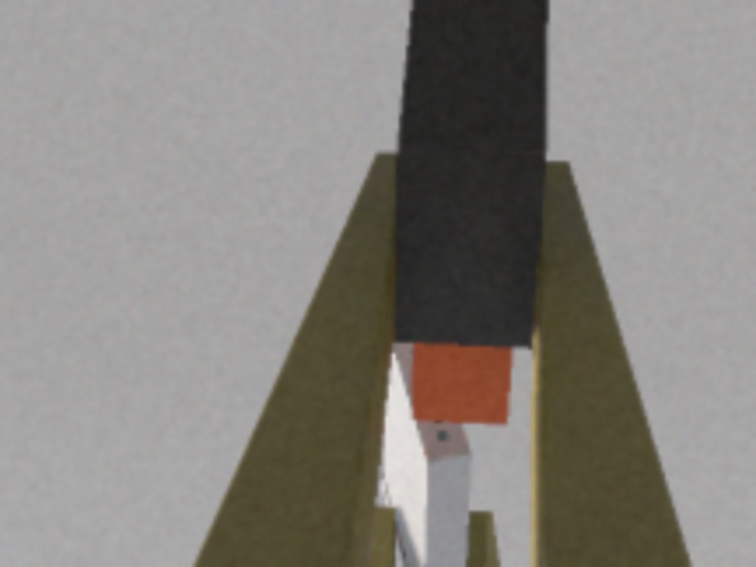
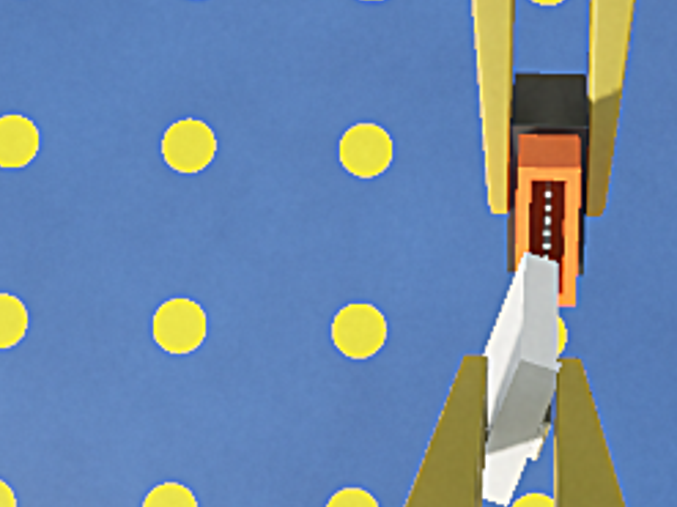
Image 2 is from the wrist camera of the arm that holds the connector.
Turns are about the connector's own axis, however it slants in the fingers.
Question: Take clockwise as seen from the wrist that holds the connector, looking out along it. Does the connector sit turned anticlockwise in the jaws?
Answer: No
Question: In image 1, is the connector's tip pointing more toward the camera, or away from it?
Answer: Toward
